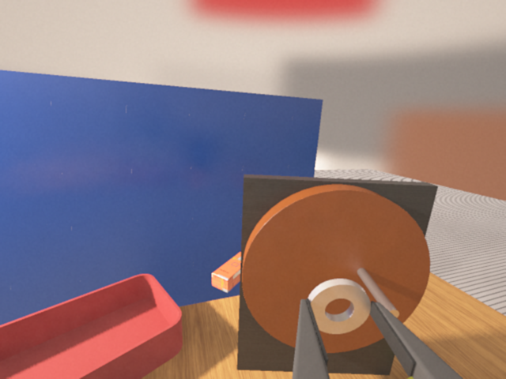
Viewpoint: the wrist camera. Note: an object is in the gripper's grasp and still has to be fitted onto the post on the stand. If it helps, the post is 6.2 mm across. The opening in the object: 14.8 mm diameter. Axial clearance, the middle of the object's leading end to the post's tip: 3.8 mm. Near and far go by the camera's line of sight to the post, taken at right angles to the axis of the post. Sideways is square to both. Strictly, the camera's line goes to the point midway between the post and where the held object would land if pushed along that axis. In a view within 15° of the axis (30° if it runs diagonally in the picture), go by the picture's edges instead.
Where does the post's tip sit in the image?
(393, 314)

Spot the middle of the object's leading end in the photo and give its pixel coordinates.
(336, 303)

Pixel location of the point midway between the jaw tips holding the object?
(338, 305)

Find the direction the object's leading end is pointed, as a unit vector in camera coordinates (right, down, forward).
[-0.01, -0.31, 0.95]

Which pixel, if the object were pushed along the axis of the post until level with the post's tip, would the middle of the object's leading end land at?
(334, 298)

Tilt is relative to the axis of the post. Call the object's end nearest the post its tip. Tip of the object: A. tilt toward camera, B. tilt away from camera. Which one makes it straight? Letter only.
B

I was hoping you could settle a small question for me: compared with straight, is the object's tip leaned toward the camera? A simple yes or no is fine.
Yes

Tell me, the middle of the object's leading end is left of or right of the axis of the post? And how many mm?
22.5 mm left

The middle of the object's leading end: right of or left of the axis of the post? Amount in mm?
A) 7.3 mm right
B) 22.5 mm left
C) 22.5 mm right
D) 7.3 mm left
B

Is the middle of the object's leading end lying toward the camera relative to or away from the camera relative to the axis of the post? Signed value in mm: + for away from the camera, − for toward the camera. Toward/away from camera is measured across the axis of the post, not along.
-26.7

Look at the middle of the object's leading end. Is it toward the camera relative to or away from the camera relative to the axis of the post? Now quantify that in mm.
26.7 mm toward
